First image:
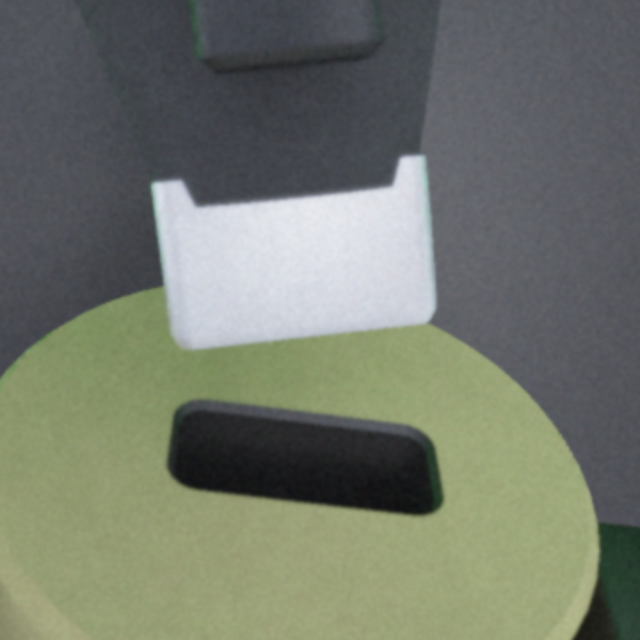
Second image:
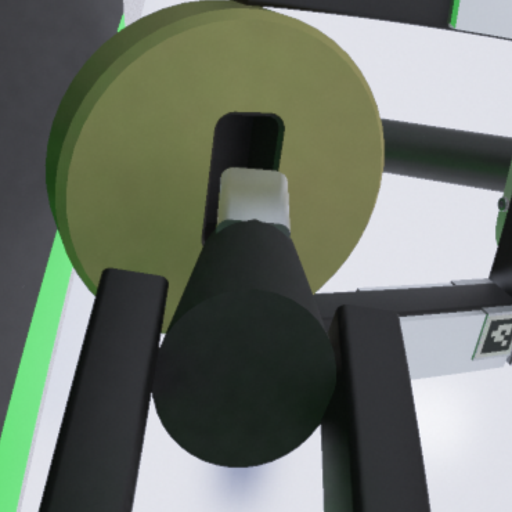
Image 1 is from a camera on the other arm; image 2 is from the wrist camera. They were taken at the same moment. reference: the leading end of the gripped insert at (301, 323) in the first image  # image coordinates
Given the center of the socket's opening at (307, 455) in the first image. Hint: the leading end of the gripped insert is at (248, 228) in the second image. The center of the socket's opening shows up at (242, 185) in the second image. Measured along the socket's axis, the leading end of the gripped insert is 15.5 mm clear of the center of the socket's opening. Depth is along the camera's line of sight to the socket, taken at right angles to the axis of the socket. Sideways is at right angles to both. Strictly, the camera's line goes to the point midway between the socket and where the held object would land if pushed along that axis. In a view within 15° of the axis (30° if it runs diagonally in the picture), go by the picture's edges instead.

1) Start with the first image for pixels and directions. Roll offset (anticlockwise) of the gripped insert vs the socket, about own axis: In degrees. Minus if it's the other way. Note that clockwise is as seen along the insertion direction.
+5.2

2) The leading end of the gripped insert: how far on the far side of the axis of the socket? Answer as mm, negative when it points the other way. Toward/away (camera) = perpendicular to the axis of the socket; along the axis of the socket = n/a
+4.0

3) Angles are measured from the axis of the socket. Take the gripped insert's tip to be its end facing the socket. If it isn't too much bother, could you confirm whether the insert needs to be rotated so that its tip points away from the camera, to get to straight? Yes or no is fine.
Yes

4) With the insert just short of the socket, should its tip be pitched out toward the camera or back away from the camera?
Back away from the camera

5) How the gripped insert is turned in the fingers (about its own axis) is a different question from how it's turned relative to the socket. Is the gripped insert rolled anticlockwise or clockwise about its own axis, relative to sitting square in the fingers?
Anticlockwise

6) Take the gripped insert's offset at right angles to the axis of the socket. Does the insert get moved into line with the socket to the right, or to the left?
right

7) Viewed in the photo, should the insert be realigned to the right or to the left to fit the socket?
Right

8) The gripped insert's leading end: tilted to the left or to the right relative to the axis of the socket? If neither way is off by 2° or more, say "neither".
Right

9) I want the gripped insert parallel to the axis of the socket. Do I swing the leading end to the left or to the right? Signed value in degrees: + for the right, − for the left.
-16.6
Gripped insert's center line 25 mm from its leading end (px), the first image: (278, 101)
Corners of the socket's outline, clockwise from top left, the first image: (183, 401), (425, 431), (439, 512), (172, 481)
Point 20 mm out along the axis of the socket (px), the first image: (339, 316)
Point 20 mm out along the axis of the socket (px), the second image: (280, 221)
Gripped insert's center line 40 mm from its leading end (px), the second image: (243, 378)
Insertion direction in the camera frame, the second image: [-0.28, -0.43, 0.86]
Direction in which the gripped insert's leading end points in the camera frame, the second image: [0.11, -0.61, 0.78]
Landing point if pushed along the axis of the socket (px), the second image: (221, 199)
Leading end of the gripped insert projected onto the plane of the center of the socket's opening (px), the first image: (280, 427)
